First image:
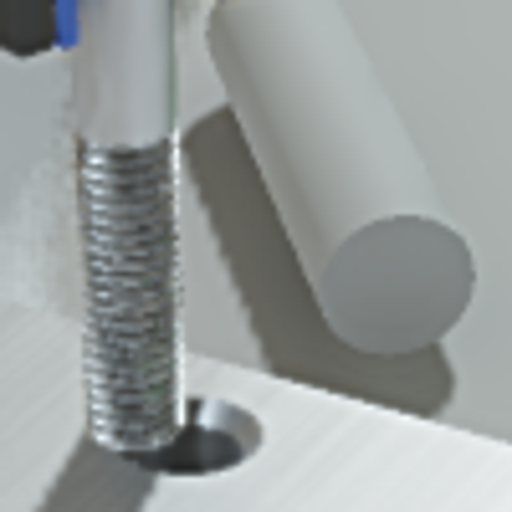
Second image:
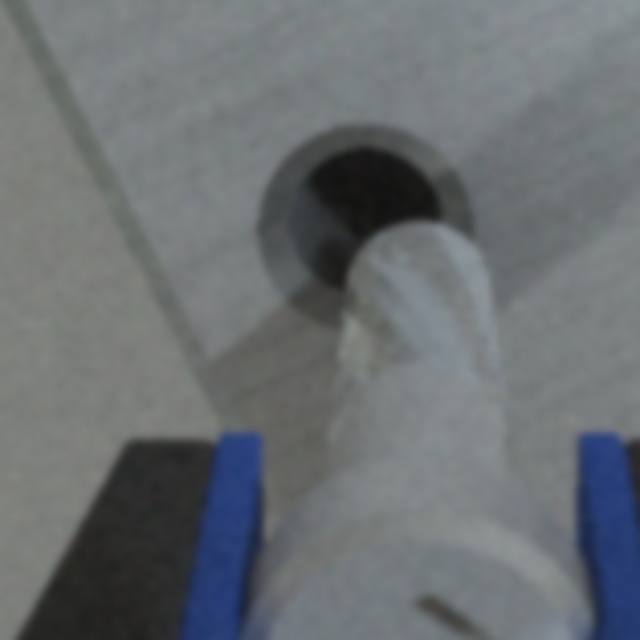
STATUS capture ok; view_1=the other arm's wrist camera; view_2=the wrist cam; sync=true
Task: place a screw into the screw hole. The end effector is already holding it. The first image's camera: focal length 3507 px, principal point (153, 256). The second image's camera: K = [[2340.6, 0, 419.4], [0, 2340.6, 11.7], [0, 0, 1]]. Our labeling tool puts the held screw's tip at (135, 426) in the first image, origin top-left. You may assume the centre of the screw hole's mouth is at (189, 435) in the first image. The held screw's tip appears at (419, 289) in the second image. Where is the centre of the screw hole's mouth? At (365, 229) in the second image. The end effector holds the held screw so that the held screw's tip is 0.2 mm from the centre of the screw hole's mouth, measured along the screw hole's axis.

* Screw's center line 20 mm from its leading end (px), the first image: (127, 202)
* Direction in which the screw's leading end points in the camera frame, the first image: [0.02, 0.87, 0.49]
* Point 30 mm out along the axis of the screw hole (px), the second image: (348, 402)
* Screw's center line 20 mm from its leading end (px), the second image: (419, 402)
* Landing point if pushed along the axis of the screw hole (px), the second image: (419, 288)
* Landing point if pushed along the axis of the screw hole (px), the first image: (135, 428)

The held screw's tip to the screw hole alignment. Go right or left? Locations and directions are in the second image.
Left

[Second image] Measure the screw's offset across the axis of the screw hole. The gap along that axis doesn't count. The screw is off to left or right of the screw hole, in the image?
Right

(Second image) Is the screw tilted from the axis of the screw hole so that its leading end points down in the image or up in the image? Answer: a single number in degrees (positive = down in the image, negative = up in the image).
0

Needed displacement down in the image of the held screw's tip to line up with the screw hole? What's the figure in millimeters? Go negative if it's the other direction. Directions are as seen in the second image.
-3.3
